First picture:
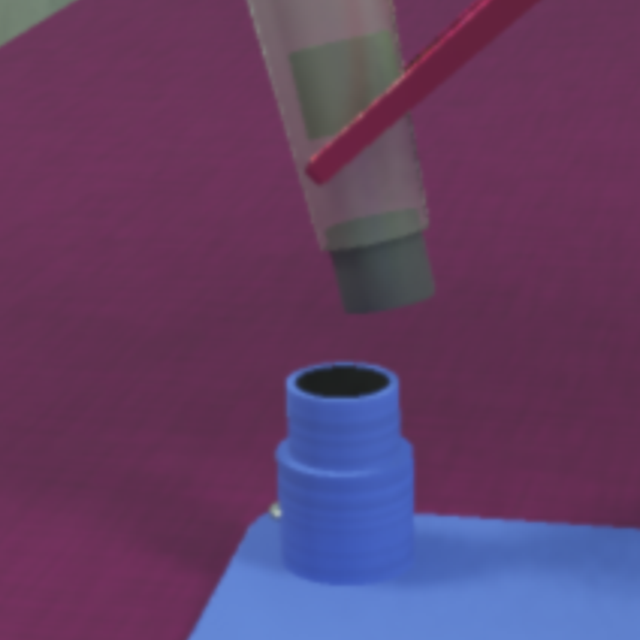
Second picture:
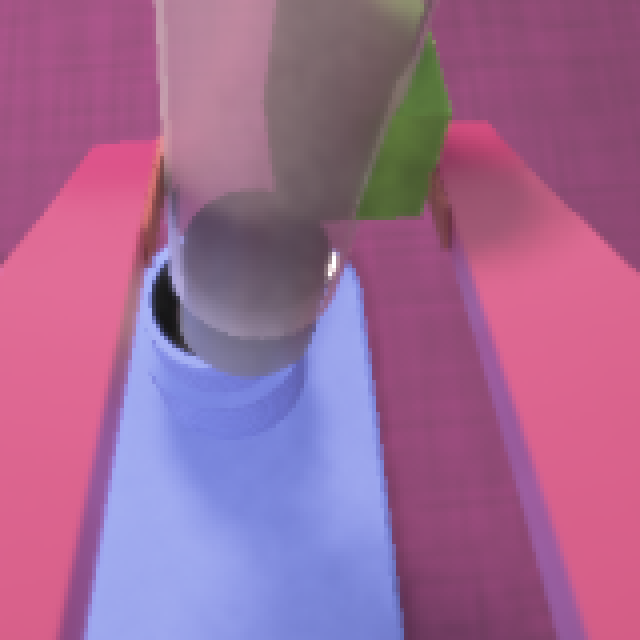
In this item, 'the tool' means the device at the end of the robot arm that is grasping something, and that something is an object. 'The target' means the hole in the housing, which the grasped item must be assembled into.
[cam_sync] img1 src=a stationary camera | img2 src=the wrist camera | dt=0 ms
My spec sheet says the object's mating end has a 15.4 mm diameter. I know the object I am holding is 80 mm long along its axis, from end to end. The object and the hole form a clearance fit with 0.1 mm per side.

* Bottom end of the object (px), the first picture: [390, 303]
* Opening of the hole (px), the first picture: [342, 381]
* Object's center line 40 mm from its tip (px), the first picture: [335, 64]
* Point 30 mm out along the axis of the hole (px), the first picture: [336, 206]
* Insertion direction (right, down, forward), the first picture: [0.06, 0.97, 0.25]
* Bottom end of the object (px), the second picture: [246, 320]
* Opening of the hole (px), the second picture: [213, 297]
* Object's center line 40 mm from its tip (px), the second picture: [282, 78]
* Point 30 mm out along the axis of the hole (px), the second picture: [188, 202]
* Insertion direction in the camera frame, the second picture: [0.06, 0.45, 0.89]
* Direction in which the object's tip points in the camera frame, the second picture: [-0.07, 0.65, 0.76]
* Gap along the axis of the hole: 12.4 mm
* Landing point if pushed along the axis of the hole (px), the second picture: [252, 351]
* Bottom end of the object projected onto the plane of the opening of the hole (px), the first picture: [391, 375]
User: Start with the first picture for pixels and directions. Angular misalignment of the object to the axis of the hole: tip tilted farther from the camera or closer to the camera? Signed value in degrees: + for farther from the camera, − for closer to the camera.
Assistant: -11
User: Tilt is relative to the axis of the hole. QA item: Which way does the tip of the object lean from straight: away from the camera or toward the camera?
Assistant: The tip leans 11° toward the camera.
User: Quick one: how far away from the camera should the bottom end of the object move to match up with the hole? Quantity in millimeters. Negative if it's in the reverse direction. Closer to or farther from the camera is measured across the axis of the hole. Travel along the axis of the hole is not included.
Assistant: -2.8
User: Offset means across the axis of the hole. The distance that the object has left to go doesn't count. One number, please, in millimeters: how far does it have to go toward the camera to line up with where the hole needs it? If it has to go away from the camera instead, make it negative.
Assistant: +2.8 mm
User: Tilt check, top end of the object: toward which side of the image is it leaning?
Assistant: Left
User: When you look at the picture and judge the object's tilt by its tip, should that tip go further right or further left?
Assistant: The tip should go further left.
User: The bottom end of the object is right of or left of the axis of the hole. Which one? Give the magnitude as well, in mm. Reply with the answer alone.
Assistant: Right, 8.1 mm
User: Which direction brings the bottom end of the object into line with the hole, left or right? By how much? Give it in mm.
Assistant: Left, 8.1 mm
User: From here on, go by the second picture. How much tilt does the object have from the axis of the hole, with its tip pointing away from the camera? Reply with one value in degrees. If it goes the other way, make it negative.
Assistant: -12
